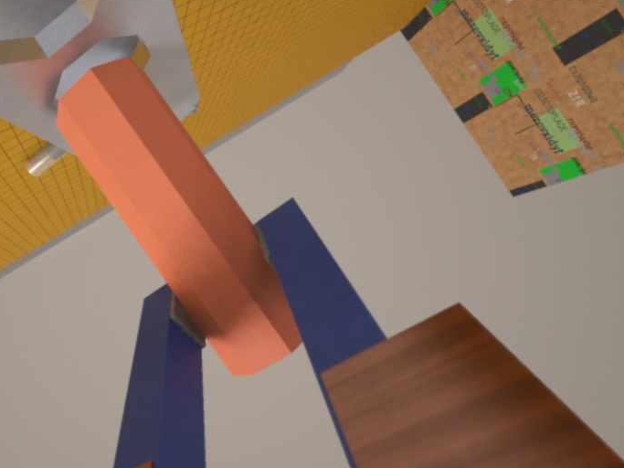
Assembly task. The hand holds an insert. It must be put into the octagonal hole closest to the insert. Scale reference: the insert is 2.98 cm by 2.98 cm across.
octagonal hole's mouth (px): (103, 79)
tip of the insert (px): (100, 97)
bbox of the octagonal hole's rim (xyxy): [54, 35, 149, 116]
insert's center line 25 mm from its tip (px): (147, 163)
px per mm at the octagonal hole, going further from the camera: 1.7
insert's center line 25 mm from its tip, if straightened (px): (146, 164)
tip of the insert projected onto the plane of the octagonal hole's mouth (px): (95, 90)
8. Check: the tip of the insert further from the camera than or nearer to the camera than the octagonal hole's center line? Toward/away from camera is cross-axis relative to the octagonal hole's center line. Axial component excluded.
further
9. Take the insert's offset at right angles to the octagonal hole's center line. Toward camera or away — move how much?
2 mm toward the camera.
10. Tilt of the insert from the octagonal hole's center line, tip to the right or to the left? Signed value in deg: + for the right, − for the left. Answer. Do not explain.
-1
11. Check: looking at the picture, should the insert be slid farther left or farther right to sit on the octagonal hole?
Farther right
